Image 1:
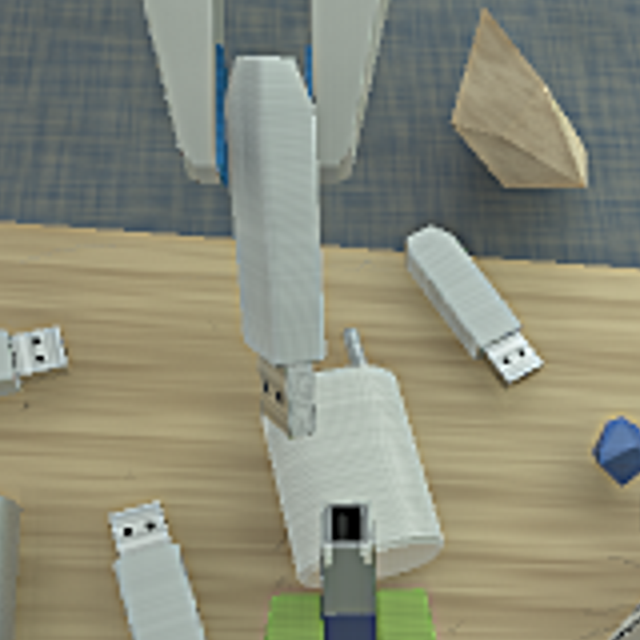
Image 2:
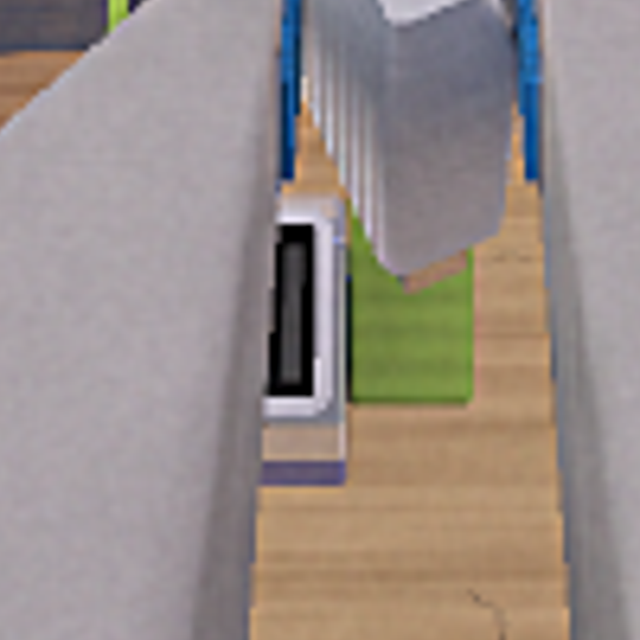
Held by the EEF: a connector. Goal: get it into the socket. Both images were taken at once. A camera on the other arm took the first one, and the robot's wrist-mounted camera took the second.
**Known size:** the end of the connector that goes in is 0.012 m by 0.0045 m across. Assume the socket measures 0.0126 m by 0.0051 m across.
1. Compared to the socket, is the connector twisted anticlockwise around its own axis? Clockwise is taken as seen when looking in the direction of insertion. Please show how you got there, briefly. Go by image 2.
Across its tip, its midline runs from [368, 214] to [431, 187]
Matched to the socket, that would run from [365, 201] to [434, 201]
So it's rolled about 24° anticlockwise
Answer: Yes

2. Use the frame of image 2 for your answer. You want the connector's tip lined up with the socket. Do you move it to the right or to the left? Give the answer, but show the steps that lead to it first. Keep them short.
Tip at [399, 201], socket at [279, 309]
Gap along the axis ≈ 19.7 mm
Pushed straight in, it lands at [400, 272]
Its miss has a component of 120.5 px to the right
Scale that way ≈ 14.09 px/mm
Offset = 120.5 / 14.09 = 8.6 mm
Answer: Left

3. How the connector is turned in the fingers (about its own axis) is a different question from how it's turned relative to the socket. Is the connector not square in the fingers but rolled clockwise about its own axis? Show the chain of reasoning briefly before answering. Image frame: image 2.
Across its tip, its midline runs from [368, 214] to [431, 187]
Square in the fingers, that would run from [365, 201] to [434, 201]
So it's rolled about 24° anticlockwise
Answer: No

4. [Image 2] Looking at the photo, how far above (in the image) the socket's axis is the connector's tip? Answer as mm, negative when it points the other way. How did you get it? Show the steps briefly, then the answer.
Tip at [399, 201], socket at [279, 309]
Gap along the axis ≈ 19.7 mm
Pushed straight in, it lands at [400, 272]
Its miss has a component of 37.8 px toward the top of the picture
Scale that way ≈ 13.83 px/mm
Offset = 37.8 / 13.83 = 2.7 mm
Answer: 2.7
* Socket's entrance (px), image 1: [346, 523]
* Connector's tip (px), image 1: [288, 424]
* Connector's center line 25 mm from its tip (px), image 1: [278, 265]
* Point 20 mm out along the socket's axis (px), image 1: [342, 414]
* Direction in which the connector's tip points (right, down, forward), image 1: [-0.01, 0.89, 0.45]
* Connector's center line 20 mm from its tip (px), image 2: [400, 114]
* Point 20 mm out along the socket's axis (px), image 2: [268, 240]
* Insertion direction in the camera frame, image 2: [0.00, 0.35, 0.94]
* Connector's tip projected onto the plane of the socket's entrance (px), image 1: [295, 533]

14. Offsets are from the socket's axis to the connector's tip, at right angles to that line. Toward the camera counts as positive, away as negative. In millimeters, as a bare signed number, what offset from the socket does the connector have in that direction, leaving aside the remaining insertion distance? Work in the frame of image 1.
2.5
